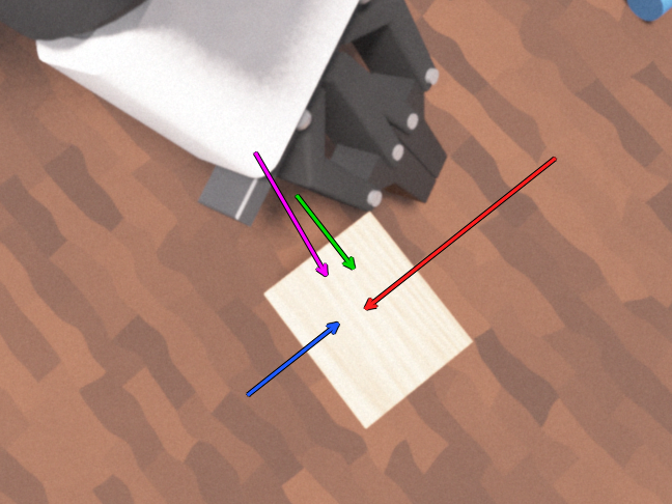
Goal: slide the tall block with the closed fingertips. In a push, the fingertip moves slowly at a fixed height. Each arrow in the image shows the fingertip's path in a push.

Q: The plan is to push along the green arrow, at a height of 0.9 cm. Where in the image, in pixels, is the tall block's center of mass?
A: [349, 306]

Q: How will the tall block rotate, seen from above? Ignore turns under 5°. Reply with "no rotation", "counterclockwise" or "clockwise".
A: clockwise
